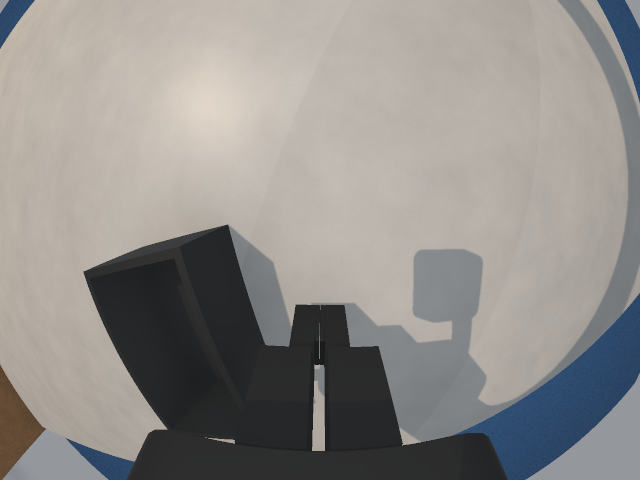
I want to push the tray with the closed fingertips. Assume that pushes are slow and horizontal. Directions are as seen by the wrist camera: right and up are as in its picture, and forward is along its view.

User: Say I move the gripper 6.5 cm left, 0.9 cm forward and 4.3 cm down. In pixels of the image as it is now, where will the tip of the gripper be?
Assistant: [221, 370]

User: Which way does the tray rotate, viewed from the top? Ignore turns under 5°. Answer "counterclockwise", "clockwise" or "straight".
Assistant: clockwise
